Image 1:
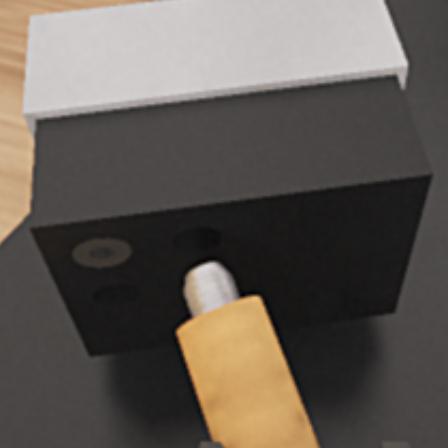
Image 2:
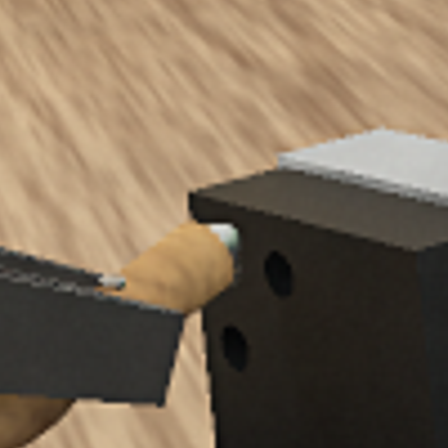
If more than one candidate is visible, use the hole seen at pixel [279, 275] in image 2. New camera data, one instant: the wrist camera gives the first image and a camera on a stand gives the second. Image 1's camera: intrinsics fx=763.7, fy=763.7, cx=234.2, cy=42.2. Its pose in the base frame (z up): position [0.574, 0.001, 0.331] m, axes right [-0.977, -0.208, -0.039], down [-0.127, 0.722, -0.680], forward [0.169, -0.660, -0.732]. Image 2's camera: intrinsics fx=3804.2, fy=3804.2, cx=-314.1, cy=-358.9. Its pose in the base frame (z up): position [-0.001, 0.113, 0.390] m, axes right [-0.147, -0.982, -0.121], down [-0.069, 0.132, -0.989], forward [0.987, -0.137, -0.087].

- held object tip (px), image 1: [202, 270]
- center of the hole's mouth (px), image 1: [197, 240]
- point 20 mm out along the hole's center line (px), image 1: [210, 366]
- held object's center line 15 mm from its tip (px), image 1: [241, 376]
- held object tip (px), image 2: [228, 236]
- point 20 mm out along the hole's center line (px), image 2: [180, 302]
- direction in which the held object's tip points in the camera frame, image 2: [0.69, -0.37, 0.62]
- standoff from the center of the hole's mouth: 10 mm
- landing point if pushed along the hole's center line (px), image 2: [275, 224]
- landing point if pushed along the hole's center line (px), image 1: [196, 211]

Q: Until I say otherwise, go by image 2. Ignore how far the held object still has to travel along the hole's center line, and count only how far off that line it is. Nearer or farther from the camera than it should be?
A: nearer

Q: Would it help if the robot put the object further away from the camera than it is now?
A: Yes

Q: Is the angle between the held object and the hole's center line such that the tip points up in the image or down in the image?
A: up

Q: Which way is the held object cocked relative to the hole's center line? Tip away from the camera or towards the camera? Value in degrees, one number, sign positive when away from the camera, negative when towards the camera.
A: 9

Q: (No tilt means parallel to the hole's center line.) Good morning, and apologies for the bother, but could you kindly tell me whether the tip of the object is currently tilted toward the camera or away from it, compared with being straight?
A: Away
